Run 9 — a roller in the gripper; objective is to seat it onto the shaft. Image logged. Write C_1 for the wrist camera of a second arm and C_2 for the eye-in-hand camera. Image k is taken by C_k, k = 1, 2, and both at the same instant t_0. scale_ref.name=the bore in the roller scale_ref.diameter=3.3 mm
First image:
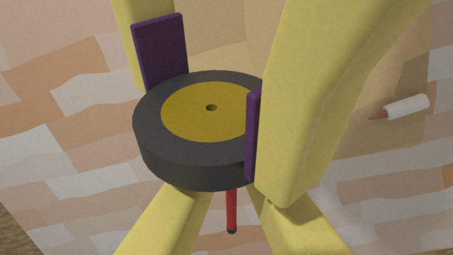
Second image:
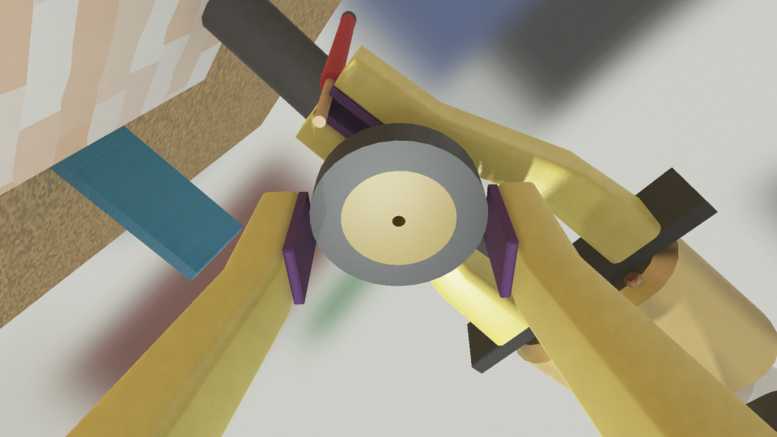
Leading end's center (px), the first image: [213, 134]
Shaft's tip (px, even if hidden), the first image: [229, 85]
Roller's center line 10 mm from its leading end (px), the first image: [211, 108]
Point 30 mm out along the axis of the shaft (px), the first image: [228, 4]
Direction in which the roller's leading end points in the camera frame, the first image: [0.02, 0.77, 0.64]
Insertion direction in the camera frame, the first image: [0.02, 0.77, 0.64]
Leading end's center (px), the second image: [397, 198]
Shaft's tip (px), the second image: [319, 121]
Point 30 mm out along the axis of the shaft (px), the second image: [300, 187]
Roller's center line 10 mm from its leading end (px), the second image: [398, 220]
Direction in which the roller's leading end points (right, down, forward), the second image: [0.00, -0.57, 0.82]
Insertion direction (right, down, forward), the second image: [0.00, -0.57, 0.82]
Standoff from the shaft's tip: 0 mm
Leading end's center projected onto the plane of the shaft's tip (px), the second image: [397, 198]
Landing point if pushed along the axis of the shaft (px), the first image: [213, 134]
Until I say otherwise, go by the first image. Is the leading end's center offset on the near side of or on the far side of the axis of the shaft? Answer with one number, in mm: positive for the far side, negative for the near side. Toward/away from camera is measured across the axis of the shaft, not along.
-28
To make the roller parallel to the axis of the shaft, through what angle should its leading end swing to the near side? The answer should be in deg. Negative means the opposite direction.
0.0
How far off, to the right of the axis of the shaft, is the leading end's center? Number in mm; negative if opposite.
-6
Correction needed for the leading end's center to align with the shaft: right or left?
Right
